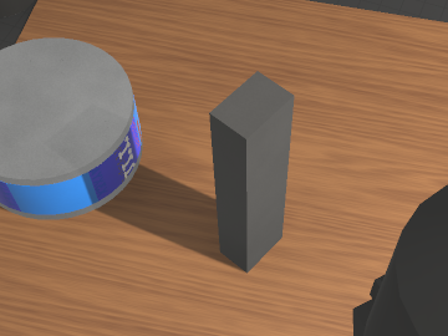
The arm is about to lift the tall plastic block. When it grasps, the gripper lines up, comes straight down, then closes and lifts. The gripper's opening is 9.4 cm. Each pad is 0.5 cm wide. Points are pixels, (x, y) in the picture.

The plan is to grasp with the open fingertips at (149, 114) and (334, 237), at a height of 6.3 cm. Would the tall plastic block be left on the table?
No
